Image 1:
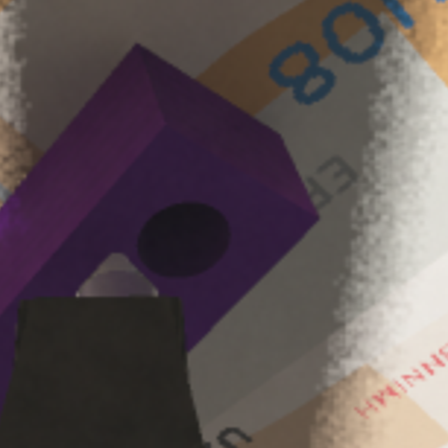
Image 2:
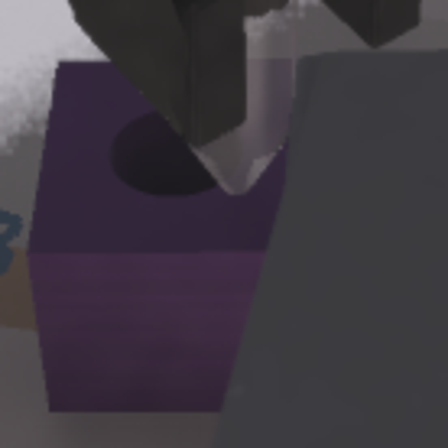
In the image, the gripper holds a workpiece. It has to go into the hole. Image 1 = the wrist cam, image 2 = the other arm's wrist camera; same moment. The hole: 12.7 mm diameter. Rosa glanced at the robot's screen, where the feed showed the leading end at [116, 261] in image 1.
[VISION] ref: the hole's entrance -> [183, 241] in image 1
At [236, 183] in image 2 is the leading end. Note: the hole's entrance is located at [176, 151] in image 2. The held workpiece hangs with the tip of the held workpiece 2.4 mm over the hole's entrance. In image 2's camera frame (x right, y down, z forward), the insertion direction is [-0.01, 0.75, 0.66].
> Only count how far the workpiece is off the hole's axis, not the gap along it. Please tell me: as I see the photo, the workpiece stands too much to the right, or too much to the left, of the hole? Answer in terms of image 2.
Too much to the right
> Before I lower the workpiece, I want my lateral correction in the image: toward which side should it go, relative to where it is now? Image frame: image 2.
The left.
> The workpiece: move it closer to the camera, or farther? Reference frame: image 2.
Farther
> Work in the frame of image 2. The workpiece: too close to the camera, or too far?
Too close
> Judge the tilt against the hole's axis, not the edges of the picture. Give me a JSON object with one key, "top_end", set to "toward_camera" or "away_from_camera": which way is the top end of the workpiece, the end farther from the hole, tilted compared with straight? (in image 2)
{"top_end": "toward_camera"}
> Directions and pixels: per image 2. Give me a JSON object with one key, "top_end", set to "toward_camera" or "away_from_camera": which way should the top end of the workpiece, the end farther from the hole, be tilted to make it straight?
{"top_end": "away_from_camera"}
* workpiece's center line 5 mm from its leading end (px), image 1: [116, 283]
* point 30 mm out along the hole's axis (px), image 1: [234, 395]
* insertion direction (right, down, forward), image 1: [-0.15, -0.64, 0.75]
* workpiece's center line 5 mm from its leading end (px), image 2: [235, 149]
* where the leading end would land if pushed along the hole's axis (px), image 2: [237, 202]
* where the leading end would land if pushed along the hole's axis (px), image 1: [113, 250]
